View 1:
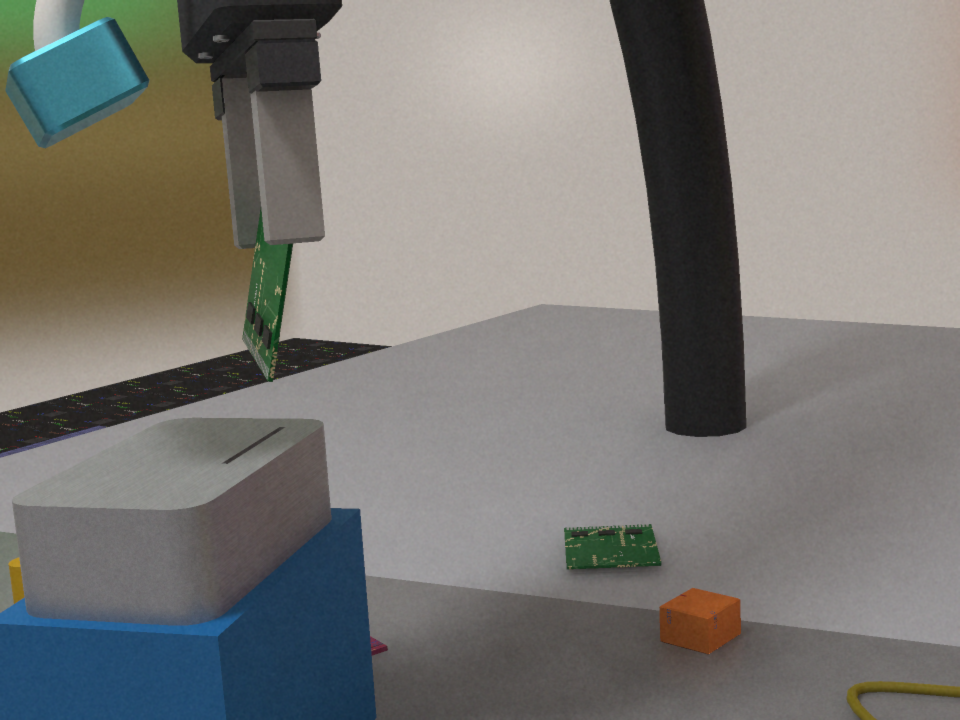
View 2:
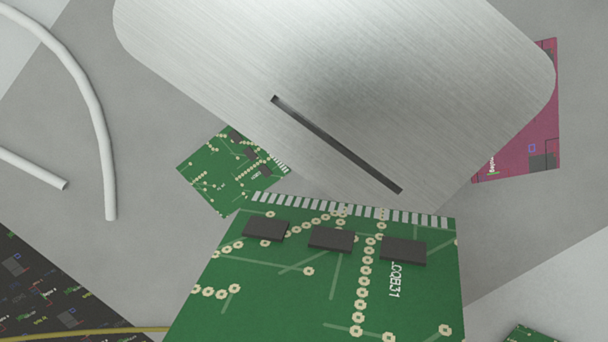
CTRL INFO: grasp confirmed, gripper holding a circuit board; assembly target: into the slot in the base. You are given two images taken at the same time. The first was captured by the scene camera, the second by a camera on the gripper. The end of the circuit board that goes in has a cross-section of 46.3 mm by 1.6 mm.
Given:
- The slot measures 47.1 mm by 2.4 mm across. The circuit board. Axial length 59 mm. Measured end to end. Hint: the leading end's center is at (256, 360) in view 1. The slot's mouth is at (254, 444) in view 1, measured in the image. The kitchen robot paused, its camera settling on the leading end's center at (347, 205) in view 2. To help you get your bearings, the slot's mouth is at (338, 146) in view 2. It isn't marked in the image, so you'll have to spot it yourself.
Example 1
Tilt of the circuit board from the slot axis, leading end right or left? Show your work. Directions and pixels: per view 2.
Leading end at (347, 205)
30 mm back along its center line: (319, 317)
If it were straight, that would be at (347, 294)
The difference has a component of 28.0 px left
At about 6.14 px/mm, that's 28.0 / 6.14 = 4.6 mm
Its back end leans asin(4.6 / 30) = 9° that way, so its leading end points right
Answer: Right
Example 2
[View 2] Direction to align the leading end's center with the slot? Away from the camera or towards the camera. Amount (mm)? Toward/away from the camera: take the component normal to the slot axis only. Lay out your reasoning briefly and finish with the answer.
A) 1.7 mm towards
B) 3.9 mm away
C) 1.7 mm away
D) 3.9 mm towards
View 2: leading end at (347, 205), slot at (338, 146)
View 1: leading end at (256, 360), slot at (254, 444)
Let g be the gap along the axis, d the offset away from view 2's camera, and s the offset to the right in view 2
s ≈ 2.7 mm
In view 2 it looks 13.2 mm out along the axis: 0.34 g + 0.94 d - 0.03 s = 13.2
In view 1 it looks 28.4 mm out along the axis: 0.97 g + 0.05 d + 0.24 s = 28.4
Solving: g = 28.4 mm, d = 3.9 mm
Answer: D
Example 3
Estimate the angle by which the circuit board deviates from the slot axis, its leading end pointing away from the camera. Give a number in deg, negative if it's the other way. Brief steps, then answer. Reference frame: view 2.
If it were straight, the circuit board would be seen about 28° from end-on
It's seen about 40° from end-on
Its back end leans 40 - 28 = 12° away from the camera, so its leading end points towards the camera
Answer: -12
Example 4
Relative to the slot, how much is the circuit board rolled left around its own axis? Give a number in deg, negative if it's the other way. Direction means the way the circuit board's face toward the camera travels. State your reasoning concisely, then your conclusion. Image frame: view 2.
Across its leading end, its midline runs from (253, 192) to (452, 220)
Matched to the slot, that would run from (265, 146) to (423, 259)
So it's rolled about 35° left
Answer: +35
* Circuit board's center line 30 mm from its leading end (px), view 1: (269, 274)
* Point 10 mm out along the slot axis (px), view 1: (252, 416)
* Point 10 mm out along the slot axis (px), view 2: (337, 159)
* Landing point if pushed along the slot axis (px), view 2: (347, 159)
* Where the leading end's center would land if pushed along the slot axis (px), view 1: (264, 441)
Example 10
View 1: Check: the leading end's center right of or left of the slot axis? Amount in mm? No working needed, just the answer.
Right, 3.2 mm
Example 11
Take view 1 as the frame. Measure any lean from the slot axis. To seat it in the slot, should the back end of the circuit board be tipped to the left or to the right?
left
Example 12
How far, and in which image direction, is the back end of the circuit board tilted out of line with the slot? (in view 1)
13° to the right
